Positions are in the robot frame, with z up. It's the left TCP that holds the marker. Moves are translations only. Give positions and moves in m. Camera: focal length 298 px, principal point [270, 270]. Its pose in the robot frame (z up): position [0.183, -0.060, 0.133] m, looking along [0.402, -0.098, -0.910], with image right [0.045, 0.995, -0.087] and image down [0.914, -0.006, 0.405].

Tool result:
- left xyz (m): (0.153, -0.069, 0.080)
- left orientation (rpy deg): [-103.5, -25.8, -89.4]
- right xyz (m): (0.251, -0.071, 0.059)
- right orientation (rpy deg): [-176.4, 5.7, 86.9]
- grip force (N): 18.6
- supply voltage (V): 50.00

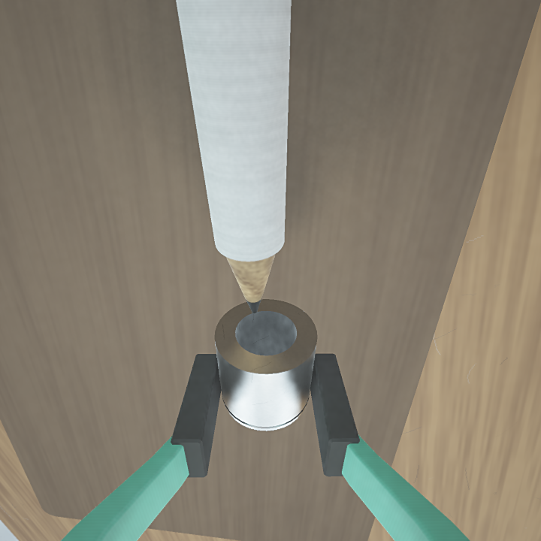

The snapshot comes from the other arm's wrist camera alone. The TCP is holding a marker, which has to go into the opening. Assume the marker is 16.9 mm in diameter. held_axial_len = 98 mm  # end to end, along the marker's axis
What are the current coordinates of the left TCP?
(0.153, -0.069, 0.080)
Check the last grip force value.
18.6 N
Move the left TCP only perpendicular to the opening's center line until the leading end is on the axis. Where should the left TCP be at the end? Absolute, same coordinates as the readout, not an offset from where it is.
(0.154, -0.065, 0.087)
